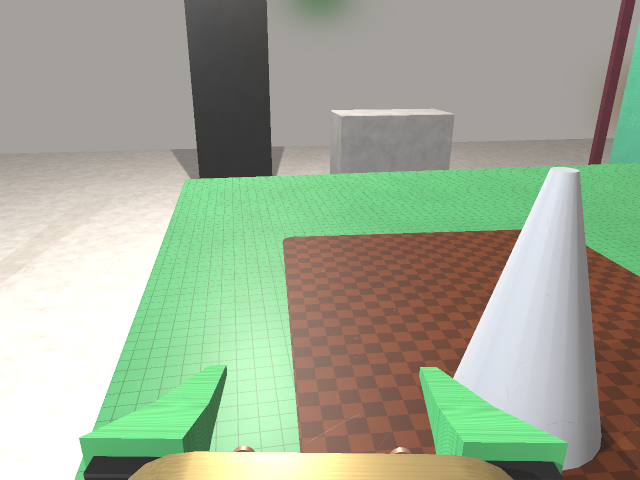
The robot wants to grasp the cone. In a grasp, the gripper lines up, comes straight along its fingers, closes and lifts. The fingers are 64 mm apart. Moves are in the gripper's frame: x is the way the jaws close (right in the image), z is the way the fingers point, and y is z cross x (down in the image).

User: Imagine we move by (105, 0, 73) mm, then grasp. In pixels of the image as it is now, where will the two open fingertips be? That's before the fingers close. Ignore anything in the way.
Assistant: (477, 277) and (613, 278)

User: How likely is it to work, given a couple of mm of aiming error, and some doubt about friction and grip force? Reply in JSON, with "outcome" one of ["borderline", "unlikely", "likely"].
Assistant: {"outcome": "likely"}

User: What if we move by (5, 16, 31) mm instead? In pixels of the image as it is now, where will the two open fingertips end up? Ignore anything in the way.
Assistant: (256, 354) and (414, 356)

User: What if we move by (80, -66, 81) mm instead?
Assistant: (433, 134) and (579, 134)
